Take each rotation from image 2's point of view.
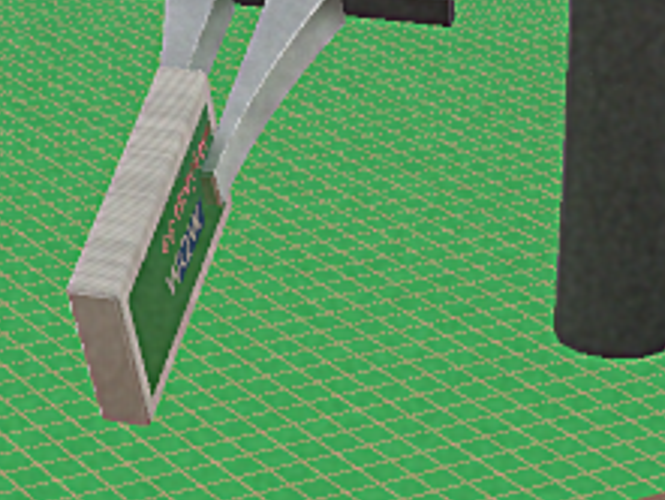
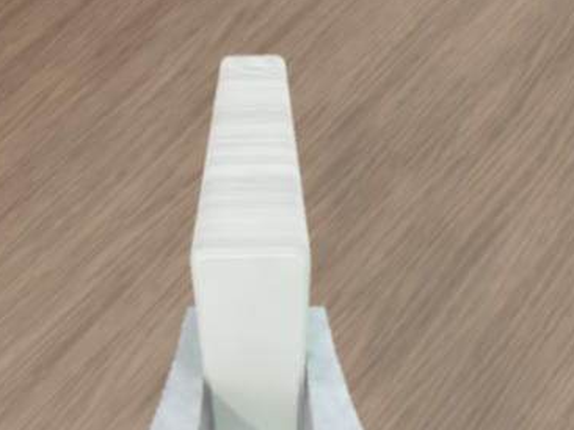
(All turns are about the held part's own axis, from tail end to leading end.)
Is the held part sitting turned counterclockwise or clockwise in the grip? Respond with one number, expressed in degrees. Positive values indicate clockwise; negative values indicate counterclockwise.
-1
